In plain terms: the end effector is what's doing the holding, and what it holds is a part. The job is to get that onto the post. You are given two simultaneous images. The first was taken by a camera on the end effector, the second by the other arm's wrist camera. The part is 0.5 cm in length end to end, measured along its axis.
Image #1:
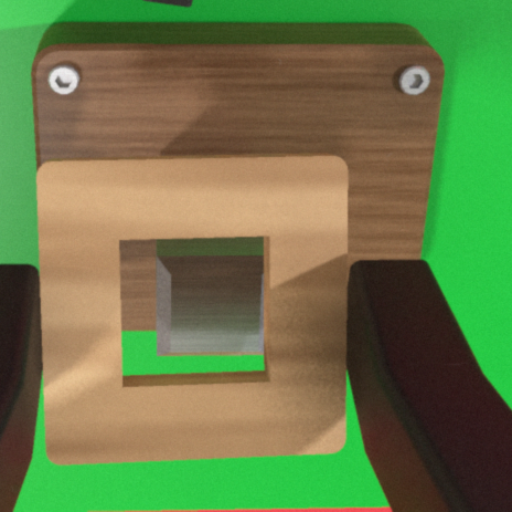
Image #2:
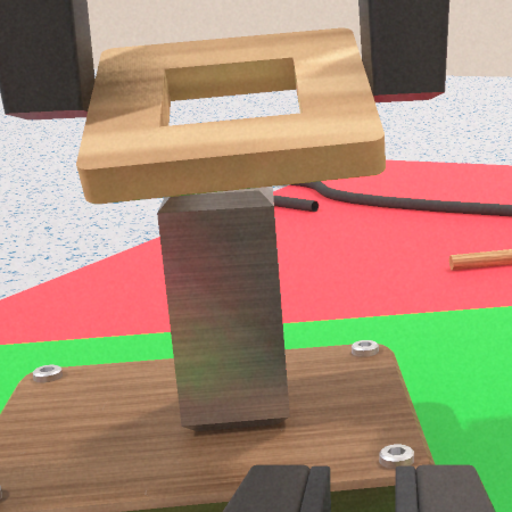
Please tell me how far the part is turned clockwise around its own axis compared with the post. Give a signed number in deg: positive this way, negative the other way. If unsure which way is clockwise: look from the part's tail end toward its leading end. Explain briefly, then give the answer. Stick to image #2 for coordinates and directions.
Across its leading end, its midline runs from [97, 136] to [368, 110]
Matched to the post, that would run from [97, 136] to [368, 110]
So it's rolled about 0°
Answer: 0
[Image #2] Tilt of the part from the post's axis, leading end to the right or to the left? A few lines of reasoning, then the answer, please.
Leading end at [235, 123]
10 mm back along its center line: [225, 55]
If it were straight, that would be at [228, 50]
The difference has a component of 4.2 px to the left
At about 7.43 px/mm, that's 4.2 / 7.43 = 0.6 mm
Its tail end leans asin(0.6 / 10) = 3° that way, so its leading end points to the right
Answer: right
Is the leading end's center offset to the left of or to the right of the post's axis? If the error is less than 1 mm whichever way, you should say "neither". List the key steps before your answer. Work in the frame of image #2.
Leading end at [235, 123], post at [217, 184]
Gap along the axis ≈ 10.1 mm
Pushed straight on, it lands at [241, 193]
Its miss has a component of 23.3 px to the right
Scale that way ≈ 6.85 px/mm
Offset = 23.3 / 6.85 = 3.4 mm
Answer: right
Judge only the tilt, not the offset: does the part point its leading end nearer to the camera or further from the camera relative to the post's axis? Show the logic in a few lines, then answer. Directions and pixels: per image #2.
If it were straight, the part would be seen about 82° from end-on
It's seen about 64° from end-on
Its tail end leans 82 - 64 = 18° nearer to the camera, so its leading end points further from the camera
Answer: further
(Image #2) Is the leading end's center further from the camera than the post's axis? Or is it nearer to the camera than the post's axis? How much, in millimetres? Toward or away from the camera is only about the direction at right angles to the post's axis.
8.2 mm nearer
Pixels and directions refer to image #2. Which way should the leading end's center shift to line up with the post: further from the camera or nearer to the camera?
further
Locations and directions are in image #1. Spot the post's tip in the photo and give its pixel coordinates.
[215, 314]
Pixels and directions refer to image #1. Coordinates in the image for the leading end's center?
[192, 302]
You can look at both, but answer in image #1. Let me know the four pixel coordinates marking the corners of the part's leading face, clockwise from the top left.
[38, 158], [338, 152], [336, 438], [48, 450]
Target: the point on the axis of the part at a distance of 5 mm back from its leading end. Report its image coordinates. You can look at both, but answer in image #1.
[195, 311]
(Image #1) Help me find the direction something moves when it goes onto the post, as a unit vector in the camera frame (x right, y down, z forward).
[-0.04, -0.44, 0.90]
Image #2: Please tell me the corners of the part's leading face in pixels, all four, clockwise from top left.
[109, 80], [353, 58], [388, 175], [83, 207]
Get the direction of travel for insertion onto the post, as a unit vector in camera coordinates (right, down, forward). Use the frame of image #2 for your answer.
[0.03, 0.95, 0.32]
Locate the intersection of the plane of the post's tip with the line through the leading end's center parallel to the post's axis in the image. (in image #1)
[189, 264]
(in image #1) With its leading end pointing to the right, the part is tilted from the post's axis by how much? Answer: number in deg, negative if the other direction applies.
-4
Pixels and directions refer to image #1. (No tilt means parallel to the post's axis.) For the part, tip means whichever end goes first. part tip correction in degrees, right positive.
4
